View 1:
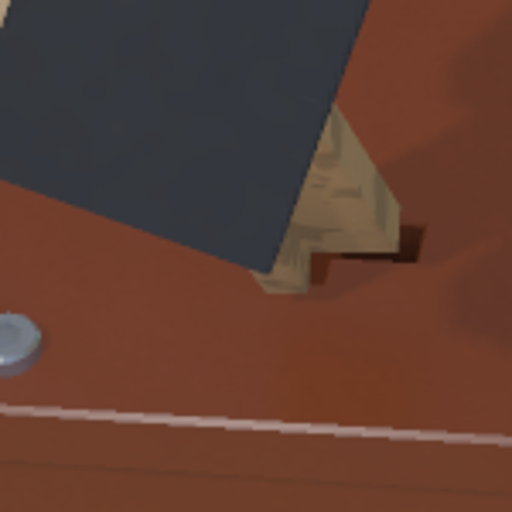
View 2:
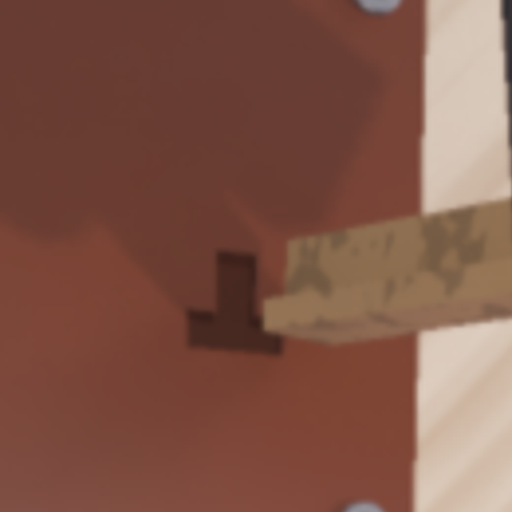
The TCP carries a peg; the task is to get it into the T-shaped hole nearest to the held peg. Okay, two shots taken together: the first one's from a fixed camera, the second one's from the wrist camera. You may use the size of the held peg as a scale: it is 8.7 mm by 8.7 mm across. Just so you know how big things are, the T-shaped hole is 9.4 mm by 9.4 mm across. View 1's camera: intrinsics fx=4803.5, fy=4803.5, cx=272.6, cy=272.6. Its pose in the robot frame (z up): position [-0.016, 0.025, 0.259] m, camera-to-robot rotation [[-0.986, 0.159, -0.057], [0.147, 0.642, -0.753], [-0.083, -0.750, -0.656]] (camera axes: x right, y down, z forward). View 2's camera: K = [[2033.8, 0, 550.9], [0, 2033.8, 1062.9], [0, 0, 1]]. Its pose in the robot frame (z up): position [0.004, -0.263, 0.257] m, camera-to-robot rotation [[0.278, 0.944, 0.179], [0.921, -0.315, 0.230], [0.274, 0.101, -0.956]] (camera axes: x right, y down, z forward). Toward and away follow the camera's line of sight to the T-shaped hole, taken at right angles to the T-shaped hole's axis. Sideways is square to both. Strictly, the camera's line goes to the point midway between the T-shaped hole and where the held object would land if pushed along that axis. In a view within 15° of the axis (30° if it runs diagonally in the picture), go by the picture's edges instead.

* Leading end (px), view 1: (334, 229)
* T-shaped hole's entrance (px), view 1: (351, 238)
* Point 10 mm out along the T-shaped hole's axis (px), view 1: (340, 125)
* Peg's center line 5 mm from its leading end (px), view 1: (319, 207)
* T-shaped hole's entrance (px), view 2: (235, 301)
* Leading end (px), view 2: (298, 291)
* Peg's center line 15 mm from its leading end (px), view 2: (404, 273)
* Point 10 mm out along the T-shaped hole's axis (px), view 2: (249, 274)
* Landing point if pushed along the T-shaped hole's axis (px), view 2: (290, 305)
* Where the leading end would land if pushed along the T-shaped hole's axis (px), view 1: (340, 291)
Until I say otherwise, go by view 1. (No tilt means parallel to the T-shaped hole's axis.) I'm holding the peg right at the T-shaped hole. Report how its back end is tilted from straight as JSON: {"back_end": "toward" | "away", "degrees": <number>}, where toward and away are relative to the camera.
{"back_end": "toward", "degrees": 30.9}
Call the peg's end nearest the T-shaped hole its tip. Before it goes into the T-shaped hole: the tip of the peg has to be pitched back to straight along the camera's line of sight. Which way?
Toward the lens
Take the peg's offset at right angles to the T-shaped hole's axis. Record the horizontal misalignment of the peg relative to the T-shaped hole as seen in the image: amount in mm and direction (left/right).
1.1 mm left
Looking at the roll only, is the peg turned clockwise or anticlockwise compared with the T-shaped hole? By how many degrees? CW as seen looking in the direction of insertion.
1.8° anticlockwise
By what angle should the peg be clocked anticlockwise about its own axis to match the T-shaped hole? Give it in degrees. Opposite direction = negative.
-1.8
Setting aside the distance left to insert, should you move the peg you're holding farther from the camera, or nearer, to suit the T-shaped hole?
Farther
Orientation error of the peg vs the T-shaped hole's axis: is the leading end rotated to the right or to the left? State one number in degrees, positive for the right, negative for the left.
9.8
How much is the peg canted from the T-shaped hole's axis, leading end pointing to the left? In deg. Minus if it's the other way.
-9.8
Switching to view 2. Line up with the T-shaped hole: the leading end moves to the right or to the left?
Left
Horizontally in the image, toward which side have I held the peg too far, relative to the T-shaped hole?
The right.
